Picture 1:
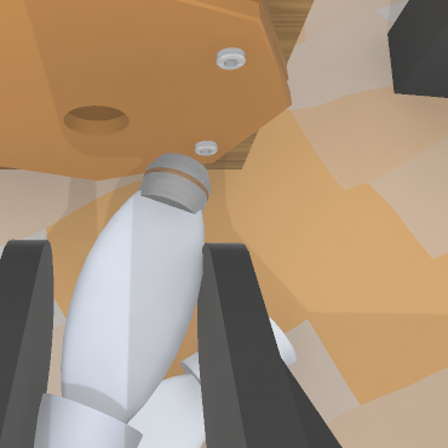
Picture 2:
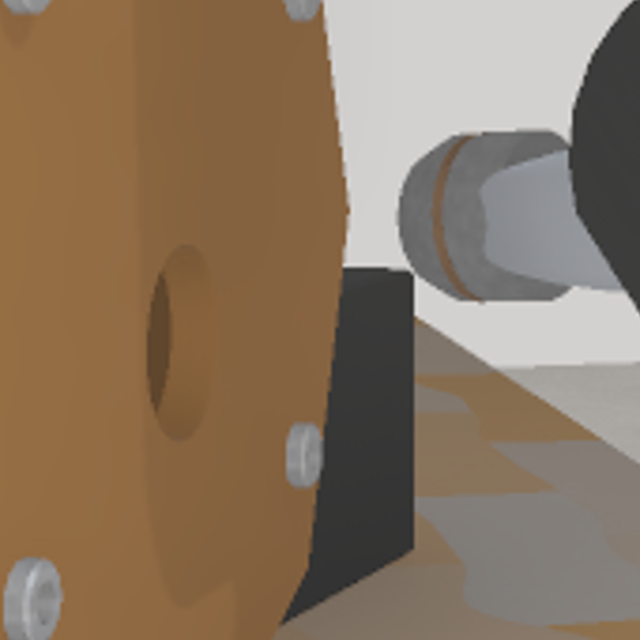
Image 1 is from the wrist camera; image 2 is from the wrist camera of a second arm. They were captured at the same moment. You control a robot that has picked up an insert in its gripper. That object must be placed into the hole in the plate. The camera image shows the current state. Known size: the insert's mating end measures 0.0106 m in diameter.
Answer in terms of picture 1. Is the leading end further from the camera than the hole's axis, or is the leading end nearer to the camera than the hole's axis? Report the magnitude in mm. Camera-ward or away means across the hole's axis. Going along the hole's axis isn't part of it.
6.1 mm nearer
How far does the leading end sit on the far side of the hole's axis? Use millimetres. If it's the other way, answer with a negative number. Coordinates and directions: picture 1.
-6.1
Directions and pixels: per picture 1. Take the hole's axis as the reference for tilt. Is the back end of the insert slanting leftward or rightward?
It slants leftward.
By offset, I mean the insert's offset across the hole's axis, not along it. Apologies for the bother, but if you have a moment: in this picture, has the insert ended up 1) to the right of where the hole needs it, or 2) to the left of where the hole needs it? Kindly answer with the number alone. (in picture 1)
1
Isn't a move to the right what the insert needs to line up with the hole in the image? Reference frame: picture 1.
No
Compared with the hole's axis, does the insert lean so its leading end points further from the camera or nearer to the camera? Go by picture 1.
Further
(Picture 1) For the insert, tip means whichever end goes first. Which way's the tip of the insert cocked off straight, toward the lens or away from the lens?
Away
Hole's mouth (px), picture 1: [96, 121]
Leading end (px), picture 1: [182, 167]
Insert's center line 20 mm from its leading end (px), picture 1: [140, 283]
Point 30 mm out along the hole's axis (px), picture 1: [92, 294]
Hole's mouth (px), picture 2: [184, 342]
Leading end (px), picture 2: [437, 219]
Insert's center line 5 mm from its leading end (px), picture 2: [502, 216]
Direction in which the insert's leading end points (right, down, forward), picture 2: [-0.83, 0.05, 0.55]
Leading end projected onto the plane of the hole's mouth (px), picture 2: [263, 216]
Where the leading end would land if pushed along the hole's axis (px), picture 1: [180, 104]
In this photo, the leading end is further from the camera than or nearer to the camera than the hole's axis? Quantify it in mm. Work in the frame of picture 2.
13.5 mm further
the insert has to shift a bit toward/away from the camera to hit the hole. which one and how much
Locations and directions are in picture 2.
toward, 13.5 mm
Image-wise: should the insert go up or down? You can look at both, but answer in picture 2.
Down
